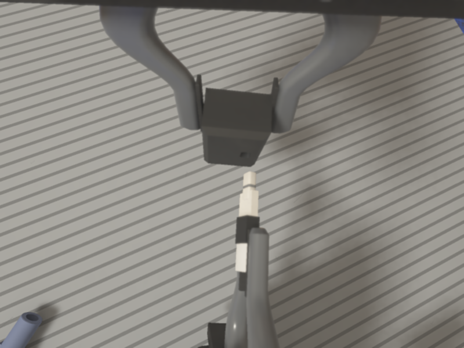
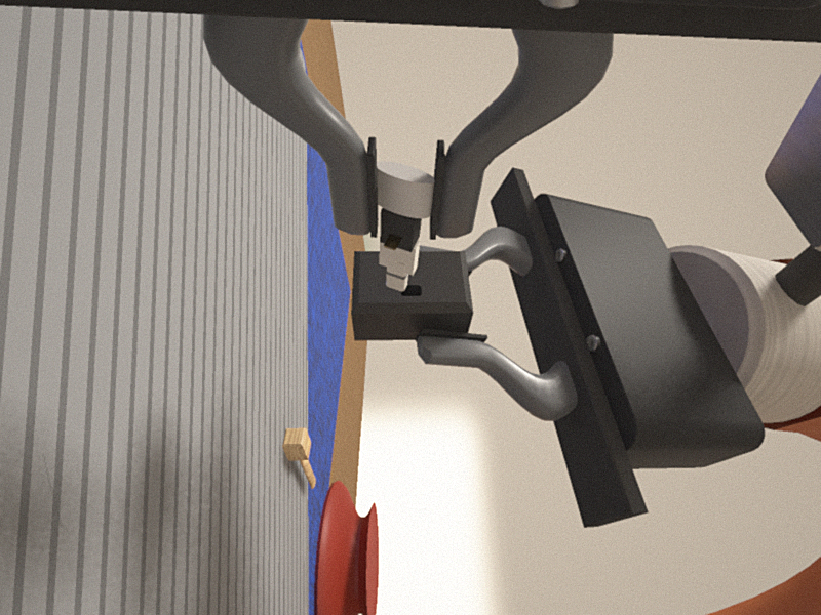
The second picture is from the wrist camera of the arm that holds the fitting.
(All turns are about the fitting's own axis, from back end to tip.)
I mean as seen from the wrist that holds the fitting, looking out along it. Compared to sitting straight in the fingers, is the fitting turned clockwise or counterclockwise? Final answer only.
clockwise
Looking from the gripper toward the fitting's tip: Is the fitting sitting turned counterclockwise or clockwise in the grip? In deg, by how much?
clockwise, 20 degrees
